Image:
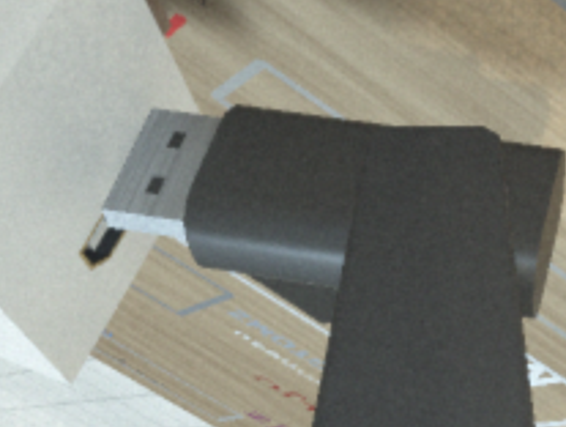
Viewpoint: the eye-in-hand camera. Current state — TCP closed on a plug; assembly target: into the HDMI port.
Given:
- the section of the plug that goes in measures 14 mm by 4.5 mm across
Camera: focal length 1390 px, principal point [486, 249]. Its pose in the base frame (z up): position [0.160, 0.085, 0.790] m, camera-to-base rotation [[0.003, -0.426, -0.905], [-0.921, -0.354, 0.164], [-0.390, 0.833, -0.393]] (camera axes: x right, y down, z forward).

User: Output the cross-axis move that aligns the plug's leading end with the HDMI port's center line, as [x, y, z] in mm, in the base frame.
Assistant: [-7.7, -0.7, 0.9]
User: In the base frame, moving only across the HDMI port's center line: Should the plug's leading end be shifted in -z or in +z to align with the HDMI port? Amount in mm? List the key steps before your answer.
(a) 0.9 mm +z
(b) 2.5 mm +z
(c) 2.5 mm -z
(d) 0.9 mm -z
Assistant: Move down in the image ≈ 3.6 mm, along [-0.36, -0.03, 0.93]
Move away from the camera ≈ 6.9 mm, along [-0.93, -0.08, -0.36]
z: 3.6 × 0.93 + 6.9 × -0.36 = 0.9 mm
Answer: a
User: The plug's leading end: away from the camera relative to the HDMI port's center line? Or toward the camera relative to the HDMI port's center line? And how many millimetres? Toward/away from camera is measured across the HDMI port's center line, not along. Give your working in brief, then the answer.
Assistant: Tip at [130, 171], HDMI port at [124, 206]
Gap along the axis ≈ 3.1 mm
Pushed straight in, it lands at [105, 162]
Its miss has a component of 33.2 px toward the camera
Scale that way ≈ 4.82 px/mm
Offset = 33.2 / 4.82 = 6.9 mm
Answer: toward, 6.9 mm
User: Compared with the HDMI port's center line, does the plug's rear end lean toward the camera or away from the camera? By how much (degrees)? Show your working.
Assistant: If it were straight, the plug would be seen about 61° from end-on
It's seen about 67° from end-on
Its rear end leans 67 - 61 = 6° away from the camera, so its tip points toward the camera
Answer: away, 6 deg
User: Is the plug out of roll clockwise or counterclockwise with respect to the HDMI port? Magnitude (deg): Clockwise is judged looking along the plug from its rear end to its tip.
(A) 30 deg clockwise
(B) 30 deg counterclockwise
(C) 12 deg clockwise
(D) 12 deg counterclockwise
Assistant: C
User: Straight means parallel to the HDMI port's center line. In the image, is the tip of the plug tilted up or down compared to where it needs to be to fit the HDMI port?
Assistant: down
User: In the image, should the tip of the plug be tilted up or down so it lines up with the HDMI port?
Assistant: up
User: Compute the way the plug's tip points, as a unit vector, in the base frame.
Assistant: [-0.08, 0.98, 0.20]
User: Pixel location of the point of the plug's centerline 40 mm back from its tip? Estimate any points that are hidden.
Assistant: [516, 227]
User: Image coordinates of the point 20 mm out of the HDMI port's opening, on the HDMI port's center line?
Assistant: [289, 265]
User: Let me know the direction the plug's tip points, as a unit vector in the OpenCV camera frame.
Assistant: [-0.98, -0.15, 0.15]
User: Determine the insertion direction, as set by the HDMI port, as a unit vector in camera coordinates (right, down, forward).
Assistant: [-0.92, -0.31, 0.24]
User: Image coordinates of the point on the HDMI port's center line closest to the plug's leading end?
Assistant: [149, 215]
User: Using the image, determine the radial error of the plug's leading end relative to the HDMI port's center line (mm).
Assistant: 7.8 mm
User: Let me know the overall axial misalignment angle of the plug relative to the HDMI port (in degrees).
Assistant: 12 deg
